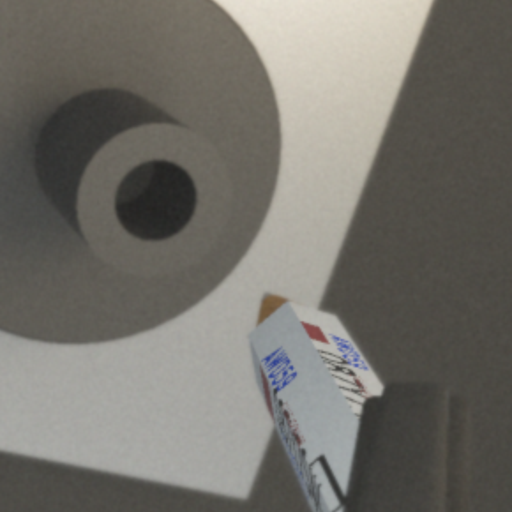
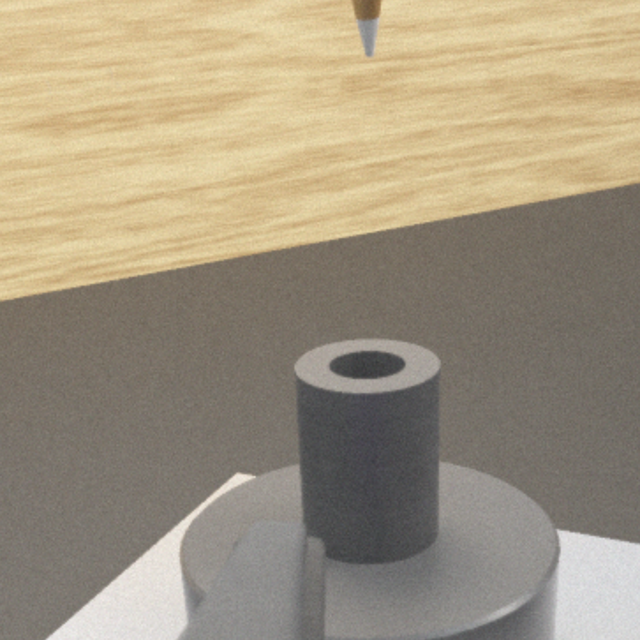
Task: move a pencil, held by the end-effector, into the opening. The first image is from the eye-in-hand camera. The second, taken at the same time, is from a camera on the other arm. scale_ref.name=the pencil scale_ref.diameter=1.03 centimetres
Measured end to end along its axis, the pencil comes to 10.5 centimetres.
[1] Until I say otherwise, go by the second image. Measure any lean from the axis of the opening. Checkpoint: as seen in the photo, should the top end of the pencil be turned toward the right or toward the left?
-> right

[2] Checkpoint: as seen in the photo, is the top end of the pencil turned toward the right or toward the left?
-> left

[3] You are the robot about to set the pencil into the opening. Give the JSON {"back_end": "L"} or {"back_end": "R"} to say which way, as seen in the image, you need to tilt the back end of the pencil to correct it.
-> {"back_end": "R"}

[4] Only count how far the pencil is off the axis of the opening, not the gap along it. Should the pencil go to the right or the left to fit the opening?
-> It should go to the left.

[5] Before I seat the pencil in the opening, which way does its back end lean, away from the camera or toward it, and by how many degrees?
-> Toward the camera, by 11 degrees.

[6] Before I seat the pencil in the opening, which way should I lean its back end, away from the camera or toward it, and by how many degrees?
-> Away from the camera, by 11 degrees.

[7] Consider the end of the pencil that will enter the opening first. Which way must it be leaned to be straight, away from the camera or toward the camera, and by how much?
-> Toward the camera, 11°

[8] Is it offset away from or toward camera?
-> Away
